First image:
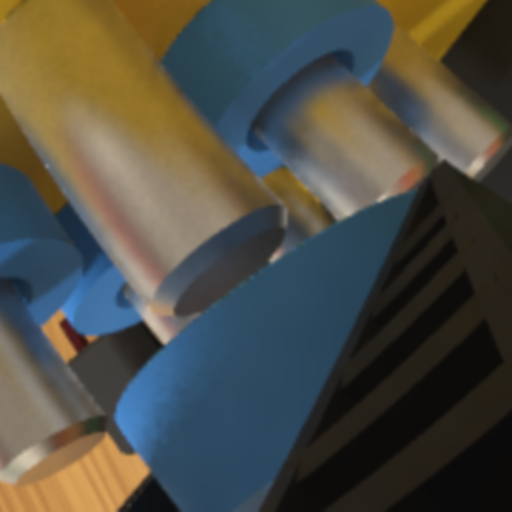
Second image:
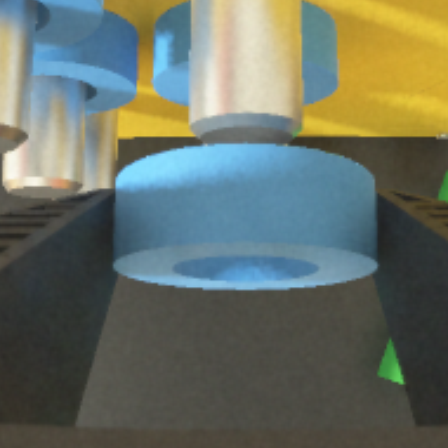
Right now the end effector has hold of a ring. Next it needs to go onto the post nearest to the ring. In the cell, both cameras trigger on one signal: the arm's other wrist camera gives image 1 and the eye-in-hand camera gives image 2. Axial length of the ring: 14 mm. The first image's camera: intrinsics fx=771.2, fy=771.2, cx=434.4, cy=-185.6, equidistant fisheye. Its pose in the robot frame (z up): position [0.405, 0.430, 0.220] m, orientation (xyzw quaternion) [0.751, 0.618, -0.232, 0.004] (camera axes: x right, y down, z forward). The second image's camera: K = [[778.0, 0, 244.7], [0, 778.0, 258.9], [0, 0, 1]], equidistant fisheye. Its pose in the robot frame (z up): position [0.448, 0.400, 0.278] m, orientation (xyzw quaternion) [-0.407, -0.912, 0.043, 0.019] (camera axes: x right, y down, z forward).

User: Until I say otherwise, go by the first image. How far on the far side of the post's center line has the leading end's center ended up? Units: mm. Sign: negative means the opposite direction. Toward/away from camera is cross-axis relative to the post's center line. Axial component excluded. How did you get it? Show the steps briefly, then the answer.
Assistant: The first image: leading end at (288, 321), post at (231, 273)
The second image: leading end at (245, 185), post at (246, 138)
Let g be the gap along the axis, d the offset away from the first image's camera, and s the offset to the right in the first image
s ≈ 1.1 mm
In the first image it looks 7.8 mm out along the axis: 0.97 g + 0.24 d = 7.8
In the second image it looks -0.2 mm across the axis (right is positive): -0.59 d + 0.8 s = -0.2
Solving: g = 7.6 mm, d = 1.8 mm
Answer: 1.8
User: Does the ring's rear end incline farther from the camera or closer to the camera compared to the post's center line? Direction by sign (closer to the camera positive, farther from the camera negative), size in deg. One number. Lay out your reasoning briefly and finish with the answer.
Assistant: If it were straight, the ring would be seen about 81° from end-on
It's seen about 77° from end-on
Its rear end leans 81 - 77 = 4° closer to the camera, so its leading end points farther from the camera
Answer: 4
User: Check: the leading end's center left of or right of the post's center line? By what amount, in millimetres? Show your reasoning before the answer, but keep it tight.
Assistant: Leading end at (288, 321), post at (231, 273)
Gap along the axis ≈ 7.6 mm
Pushed straight on, it lands at (241, 270)
Its miss has a component of 9.4 px right
Scale that way ≈ 8.89 px/mm
Offset = 9.4 / 8.89 = 1.1 mm
Answer: 1.1 mm right
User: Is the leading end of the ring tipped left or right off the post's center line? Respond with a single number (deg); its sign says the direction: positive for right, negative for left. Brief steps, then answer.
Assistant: Leading end at (288, 321)
10 mm back along its center line: (349, 391)
If it were straight, that would be at (354, 387)
The difference has a component of 5.7 px left
At about 9.32 px/mm, that's 5.7 / 9.32 = 0.6 mm
Its rear end leans asin(0.6 / 10) = 3° that way, so its leading end points right
Answer: 3
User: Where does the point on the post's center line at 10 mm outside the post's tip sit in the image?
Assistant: (294, 342)
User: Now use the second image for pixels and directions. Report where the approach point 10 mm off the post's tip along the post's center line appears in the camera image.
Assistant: (246, 197)
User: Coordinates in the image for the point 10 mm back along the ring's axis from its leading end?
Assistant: (245, 243)
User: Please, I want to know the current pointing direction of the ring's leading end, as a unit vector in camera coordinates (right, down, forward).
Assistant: [0.00, -0.98, 0.19]
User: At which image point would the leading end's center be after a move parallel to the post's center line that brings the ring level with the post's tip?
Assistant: (245, 141)
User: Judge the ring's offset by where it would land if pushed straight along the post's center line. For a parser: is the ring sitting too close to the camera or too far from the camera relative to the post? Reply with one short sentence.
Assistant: It is too far from the camera.
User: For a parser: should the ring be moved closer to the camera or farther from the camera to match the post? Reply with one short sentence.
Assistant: It should be moved closer to the camera.
